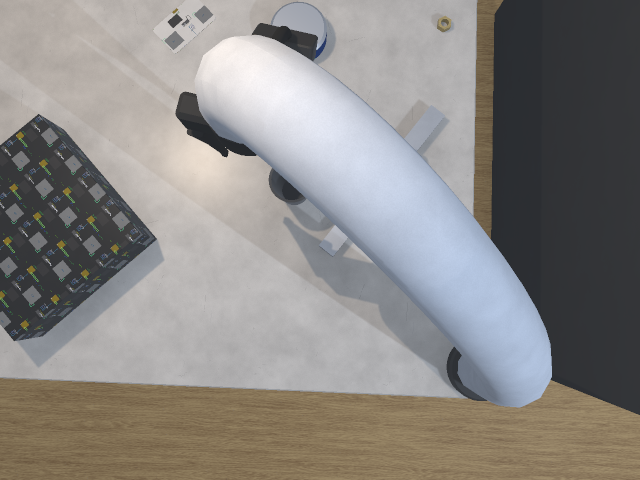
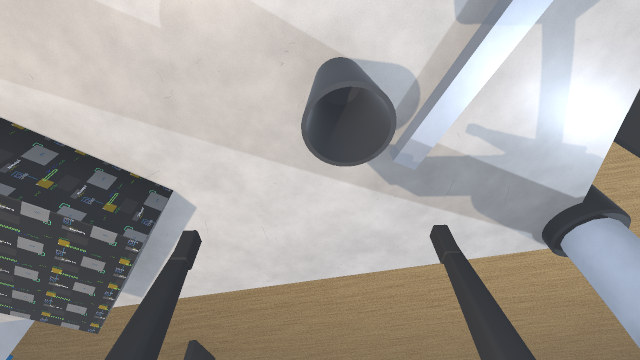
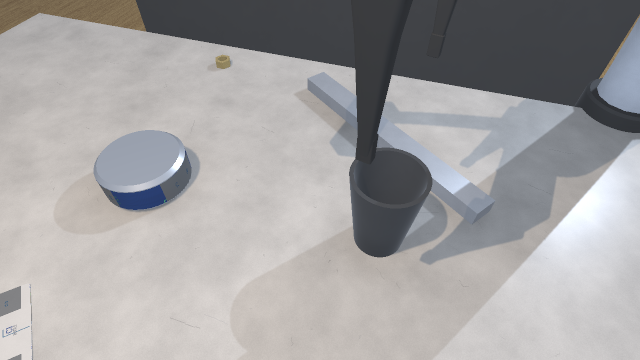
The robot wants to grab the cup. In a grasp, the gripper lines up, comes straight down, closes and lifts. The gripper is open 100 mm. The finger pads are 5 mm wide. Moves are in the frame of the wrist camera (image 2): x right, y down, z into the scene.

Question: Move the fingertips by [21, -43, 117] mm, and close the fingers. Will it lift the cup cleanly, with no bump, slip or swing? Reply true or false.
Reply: false
